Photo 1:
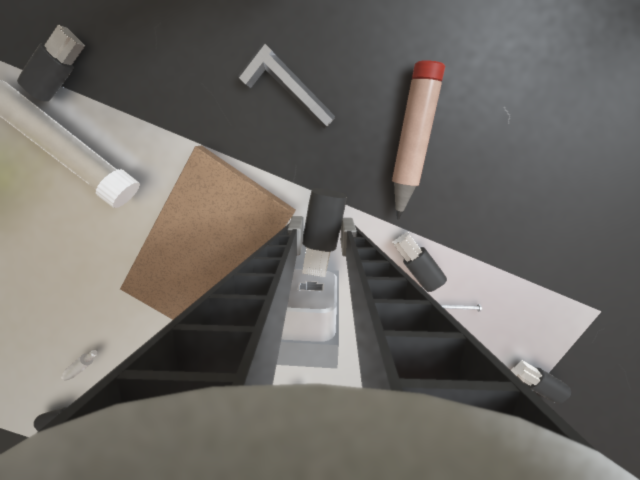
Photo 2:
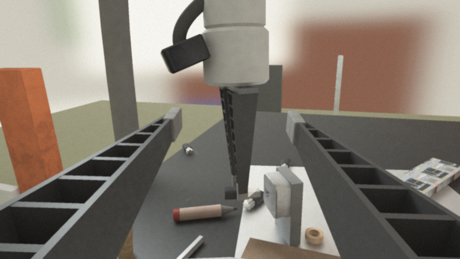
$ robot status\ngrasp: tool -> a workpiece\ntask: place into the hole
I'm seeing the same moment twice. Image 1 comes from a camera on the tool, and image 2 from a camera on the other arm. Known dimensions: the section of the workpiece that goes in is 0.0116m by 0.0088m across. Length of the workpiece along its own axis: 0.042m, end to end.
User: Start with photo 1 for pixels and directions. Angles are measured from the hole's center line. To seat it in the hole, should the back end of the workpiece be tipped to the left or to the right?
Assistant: left
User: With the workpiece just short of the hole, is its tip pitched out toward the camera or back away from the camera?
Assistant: Back away from the camera
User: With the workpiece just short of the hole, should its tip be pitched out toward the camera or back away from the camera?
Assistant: Out toward the camera
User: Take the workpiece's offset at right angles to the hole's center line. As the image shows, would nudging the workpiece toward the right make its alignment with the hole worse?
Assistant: Yes
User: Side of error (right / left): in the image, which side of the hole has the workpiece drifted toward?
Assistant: Right
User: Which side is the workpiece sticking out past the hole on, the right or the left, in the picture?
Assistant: right
